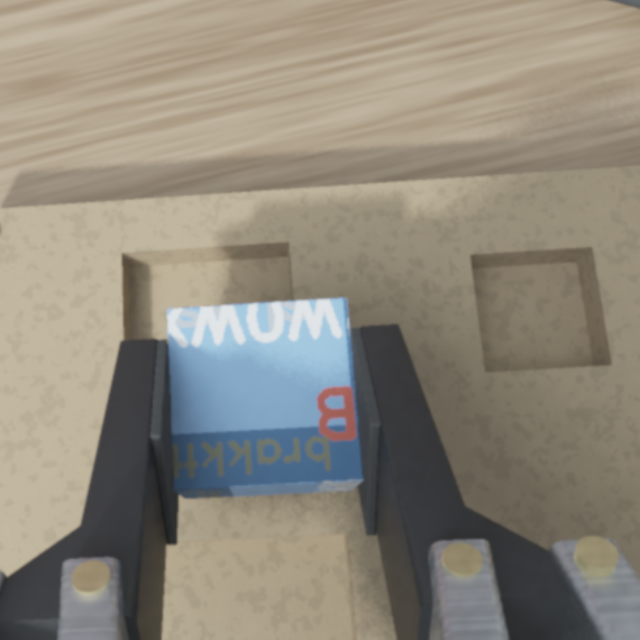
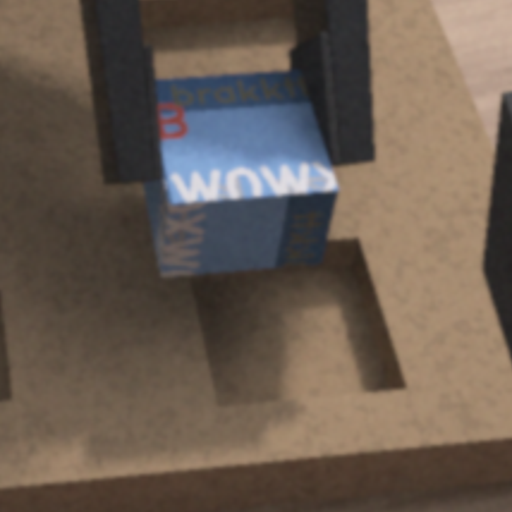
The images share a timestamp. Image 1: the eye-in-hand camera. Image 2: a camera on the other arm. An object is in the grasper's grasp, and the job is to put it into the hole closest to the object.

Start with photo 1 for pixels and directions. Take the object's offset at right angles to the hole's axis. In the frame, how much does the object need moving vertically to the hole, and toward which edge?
18 mm, toward the top edge

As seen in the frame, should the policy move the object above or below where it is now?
Above

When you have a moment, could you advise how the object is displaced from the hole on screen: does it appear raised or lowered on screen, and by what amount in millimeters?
Lowered, 18 mm

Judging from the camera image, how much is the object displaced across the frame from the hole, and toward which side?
10 mm toward the right

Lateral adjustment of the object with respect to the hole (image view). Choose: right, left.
Left
